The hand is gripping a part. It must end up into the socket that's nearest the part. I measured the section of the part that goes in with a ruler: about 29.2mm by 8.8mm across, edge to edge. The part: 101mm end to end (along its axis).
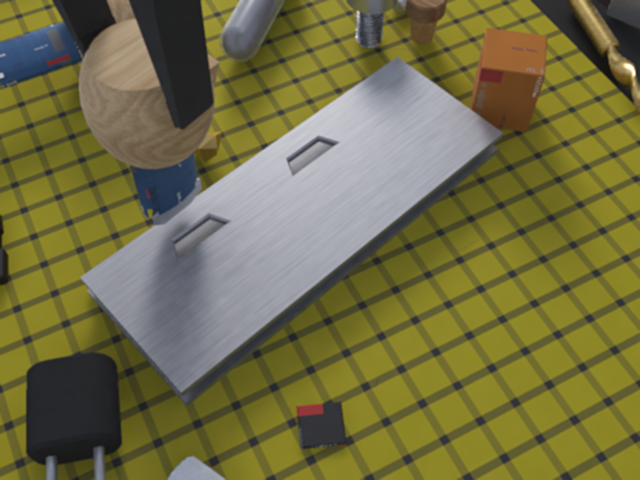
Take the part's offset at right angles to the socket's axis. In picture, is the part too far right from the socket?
No
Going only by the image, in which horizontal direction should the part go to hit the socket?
Rightward
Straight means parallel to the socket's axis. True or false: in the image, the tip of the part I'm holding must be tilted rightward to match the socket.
True
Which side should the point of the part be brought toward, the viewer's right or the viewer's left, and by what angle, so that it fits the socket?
The viewer's right, 1.8°
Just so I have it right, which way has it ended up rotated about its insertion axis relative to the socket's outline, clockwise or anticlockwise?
Anticlockwise
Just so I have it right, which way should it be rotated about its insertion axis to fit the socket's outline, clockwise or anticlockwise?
Clockwise
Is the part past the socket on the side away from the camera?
Yes
